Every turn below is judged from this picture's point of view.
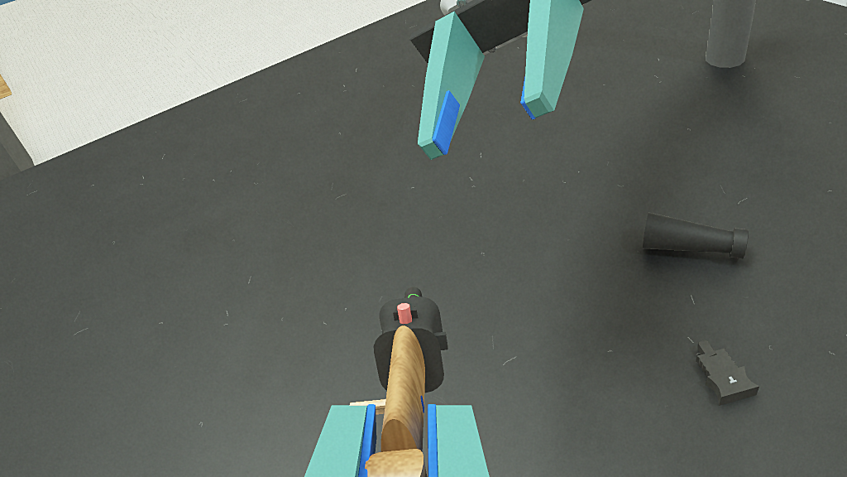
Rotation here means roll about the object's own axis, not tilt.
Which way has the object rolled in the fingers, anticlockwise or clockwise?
Anticlockwise
